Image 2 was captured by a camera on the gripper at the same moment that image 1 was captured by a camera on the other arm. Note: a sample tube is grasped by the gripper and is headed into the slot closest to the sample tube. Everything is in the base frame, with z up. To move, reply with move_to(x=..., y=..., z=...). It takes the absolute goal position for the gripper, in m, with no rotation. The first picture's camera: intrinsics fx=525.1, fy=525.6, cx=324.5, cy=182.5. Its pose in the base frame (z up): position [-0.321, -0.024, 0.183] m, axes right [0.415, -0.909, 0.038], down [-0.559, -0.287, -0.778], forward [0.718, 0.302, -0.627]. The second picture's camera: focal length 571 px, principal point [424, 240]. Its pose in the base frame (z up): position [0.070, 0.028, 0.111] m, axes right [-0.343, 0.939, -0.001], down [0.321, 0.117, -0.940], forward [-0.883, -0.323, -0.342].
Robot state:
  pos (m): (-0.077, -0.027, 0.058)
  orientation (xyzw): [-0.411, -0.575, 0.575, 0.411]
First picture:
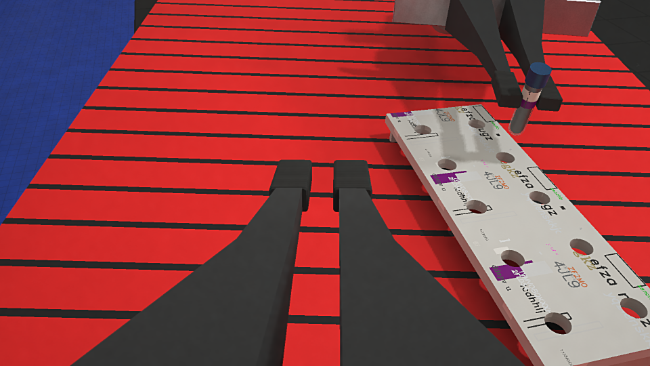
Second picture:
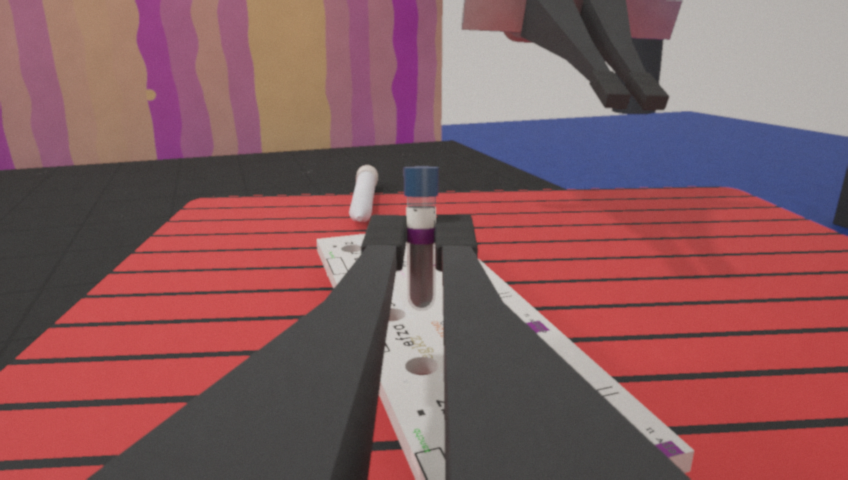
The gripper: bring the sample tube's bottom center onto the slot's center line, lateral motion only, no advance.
move_to(x=-0.075, y=-0.026, z=0.058)
